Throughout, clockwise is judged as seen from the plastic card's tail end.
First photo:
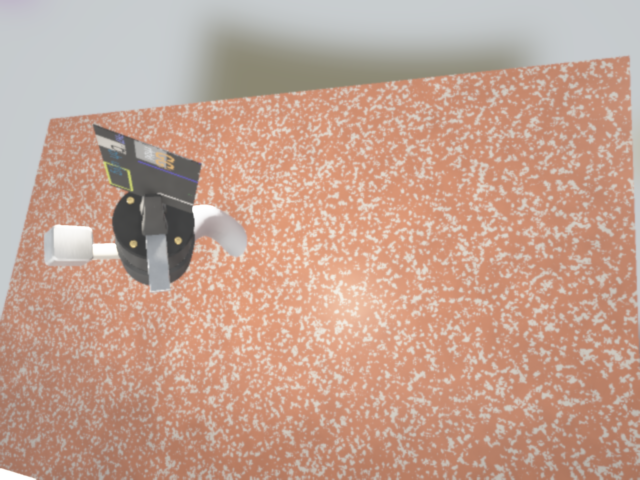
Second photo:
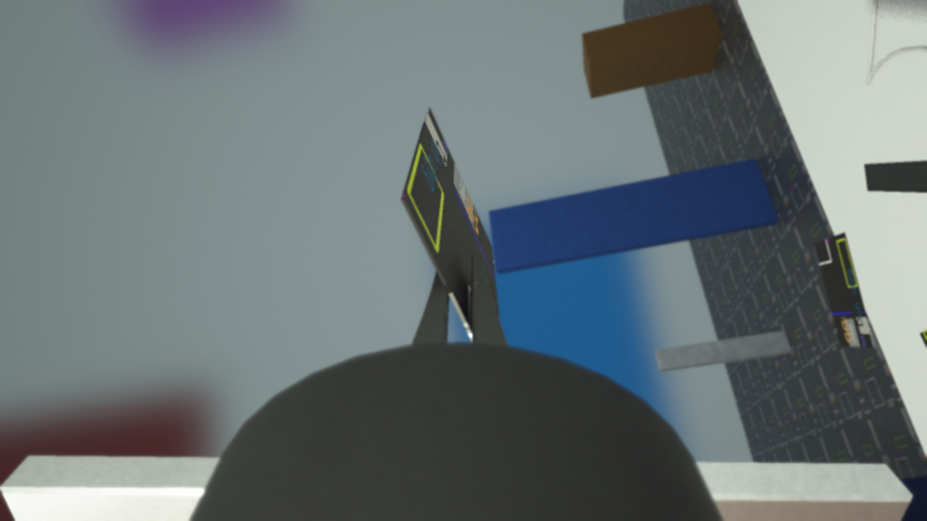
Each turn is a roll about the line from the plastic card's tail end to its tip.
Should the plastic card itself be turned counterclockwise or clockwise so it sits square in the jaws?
Clockwise

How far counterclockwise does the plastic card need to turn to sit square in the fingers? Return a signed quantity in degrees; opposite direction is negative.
-24
